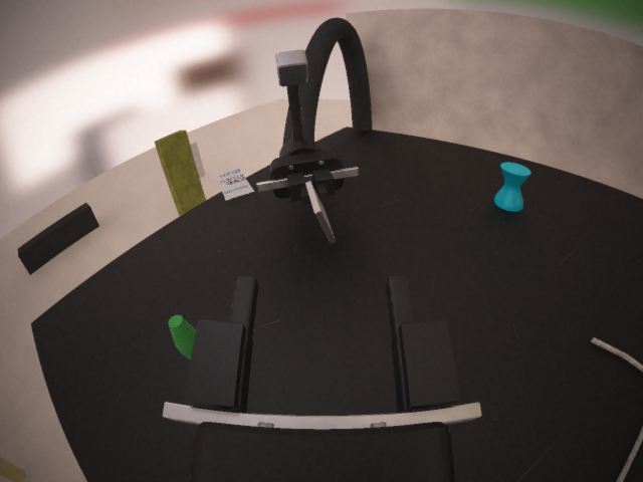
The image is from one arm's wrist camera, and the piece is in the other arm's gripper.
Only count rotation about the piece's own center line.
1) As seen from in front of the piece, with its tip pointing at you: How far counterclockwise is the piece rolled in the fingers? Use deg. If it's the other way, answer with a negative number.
17.2
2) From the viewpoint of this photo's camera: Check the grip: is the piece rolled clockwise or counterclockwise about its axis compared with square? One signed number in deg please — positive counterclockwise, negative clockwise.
17.2
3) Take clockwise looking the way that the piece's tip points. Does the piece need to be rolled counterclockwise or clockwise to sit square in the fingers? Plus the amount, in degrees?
17.2° counterclockwise
